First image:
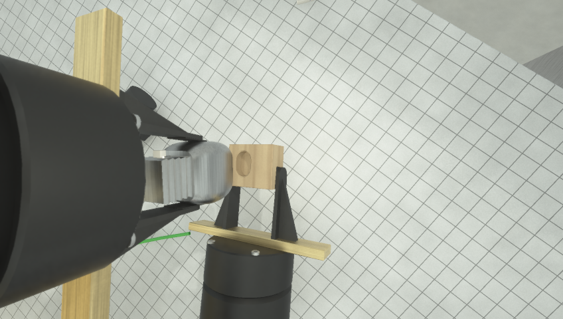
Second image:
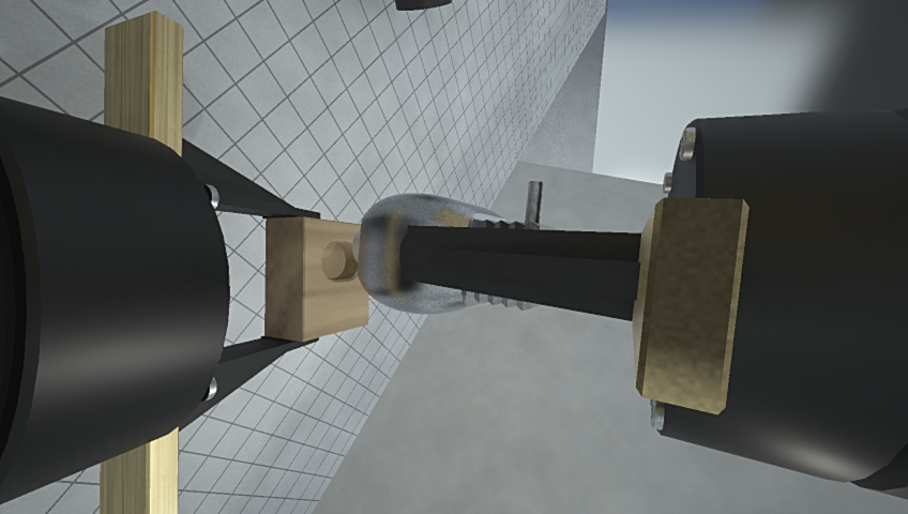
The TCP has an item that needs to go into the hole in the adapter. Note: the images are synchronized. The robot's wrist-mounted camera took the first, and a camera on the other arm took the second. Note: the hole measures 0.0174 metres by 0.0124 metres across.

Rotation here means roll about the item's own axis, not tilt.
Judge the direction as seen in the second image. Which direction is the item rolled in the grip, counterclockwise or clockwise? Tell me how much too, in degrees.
0 deg
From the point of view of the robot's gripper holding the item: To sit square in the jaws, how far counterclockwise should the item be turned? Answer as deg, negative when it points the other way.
0
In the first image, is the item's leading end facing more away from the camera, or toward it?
away
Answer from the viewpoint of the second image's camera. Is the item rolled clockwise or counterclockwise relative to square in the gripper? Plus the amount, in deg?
0 deg
